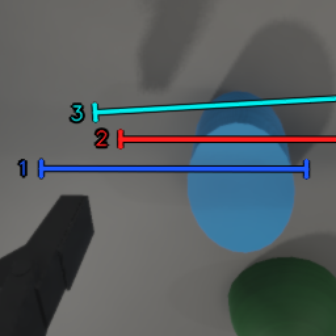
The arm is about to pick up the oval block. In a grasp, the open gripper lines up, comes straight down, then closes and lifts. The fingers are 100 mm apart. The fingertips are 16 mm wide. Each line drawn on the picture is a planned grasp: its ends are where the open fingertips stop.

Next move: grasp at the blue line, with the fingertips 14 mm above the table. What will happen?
It's held firmly, and lifts cleanly.
